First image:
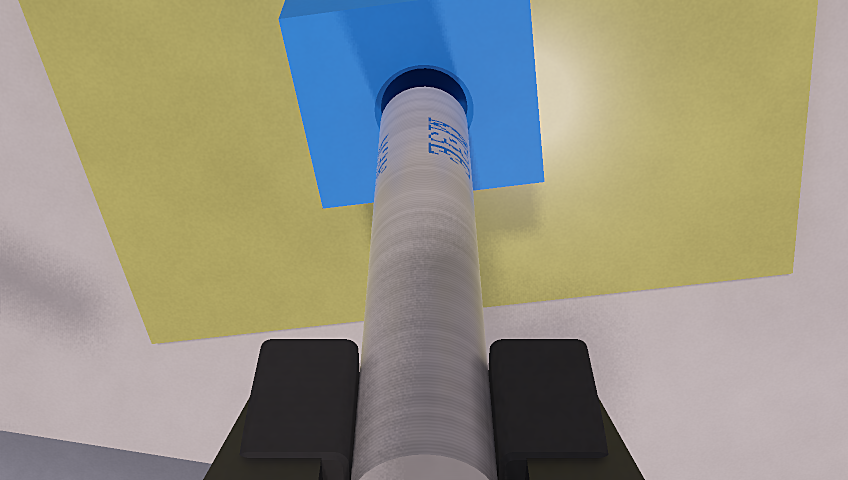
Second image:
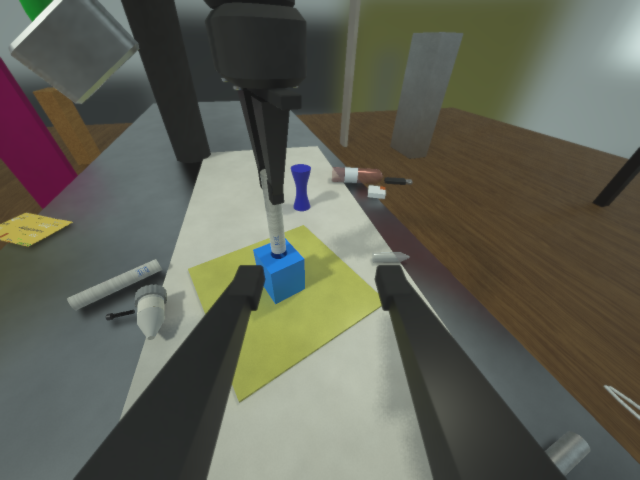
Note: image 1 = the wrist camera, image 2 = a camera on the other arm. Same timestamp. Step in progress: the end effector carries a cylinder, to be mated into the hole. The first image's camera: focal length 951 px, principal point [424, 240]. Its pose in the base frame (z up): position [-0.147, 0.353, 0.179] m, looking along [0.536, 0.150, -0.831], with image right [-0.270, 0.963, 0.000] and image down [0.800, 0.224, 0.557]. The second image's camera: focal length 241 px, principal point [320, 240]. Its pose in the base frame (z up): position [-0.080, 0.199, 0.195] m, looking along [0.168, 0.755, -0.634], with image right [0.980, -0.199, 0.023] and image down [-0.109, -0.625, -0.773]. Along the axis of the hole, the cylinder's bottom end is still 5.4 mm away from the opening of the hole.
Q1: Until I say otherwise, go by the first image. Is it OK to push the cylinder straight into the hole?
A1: Yes. It's lined up and straight, so slide it straight in.

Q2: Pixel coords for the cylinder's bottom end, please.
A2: [423, 126]

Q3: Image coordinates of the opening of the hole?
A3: [424, 111]

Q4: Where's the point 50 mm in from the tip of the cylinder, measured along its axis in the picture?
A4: [423, 327]

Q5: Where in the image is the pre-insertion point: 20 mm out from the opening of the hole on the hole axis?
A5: [424, 172]

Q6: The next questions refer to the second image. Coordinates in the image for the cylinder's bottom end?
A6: [278, 249]

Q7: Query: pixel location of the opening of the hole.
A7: [279, 253]

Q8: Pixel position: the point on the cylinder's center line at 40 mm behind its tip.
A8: [274, 213]

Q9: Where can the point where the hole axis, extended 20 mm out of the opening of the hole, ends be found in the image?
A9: [277, 236]

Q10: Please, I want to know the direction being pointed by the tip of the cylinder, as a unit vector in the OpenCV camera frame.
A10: [-0.02, 0.77, 0.64]

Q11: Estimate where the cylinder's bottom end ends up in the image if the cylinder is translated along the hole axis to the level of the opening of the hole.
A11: [279, 253]

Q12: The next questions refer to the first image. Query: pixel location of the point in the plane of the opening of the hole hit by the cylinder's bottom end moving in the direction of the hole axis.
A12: [423, 111]

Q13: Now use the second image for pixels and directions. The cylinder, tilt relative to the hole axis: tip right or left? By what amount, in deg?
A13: 0°
